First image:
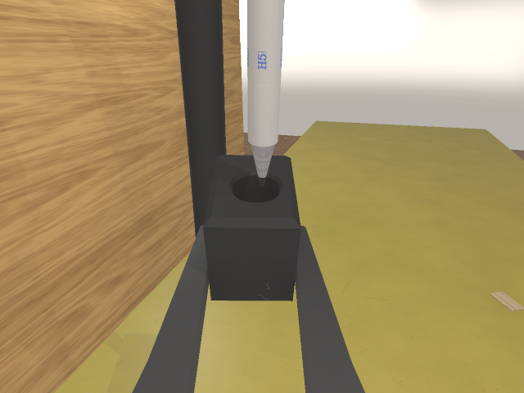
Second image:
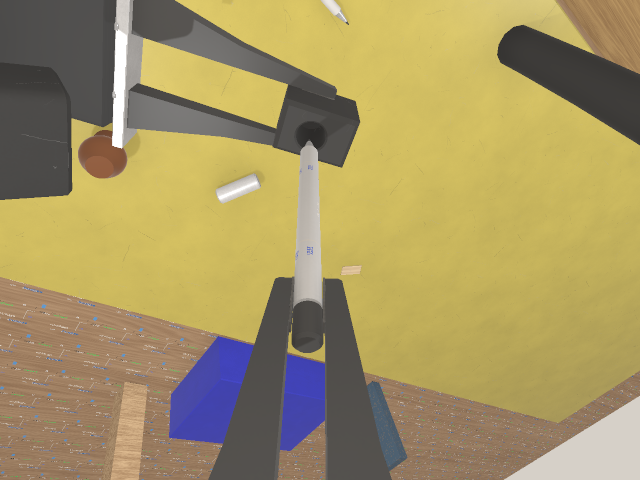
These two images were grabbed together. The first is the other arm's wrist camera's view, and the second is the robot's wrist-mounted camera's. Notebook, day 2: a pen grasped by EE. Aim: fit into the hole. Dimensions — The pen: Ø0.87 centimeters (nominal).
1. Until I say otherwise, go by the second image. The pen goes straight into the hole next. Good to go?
Yes. It's lined up and straight, so push it straight in.
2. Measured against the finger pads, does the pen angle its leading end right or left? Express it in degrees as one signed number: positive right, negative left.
-1
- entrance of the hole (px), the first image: (256, 186)
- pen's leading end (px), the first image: (261, 186)
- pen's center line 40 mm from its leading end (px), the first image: (264, 52)
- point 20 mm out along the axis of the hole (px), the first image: (256, 127)
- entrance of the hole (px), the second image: (310, 137)
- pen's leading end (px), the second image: (309, 140)
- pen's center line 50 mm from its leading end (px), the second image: (308, 188)
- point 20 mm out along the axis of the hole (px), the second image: (310, 153)
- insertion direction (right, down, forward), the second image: [-0.01, -0.60, 0.80]
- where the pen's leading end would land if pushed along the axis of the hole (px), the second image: (309, 139)
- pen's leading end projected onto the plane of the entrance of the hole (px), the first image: (261, 186)
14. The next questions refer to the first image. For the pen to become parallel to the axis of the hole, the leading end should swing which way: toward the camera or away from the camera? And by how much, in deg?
away, 1 degree
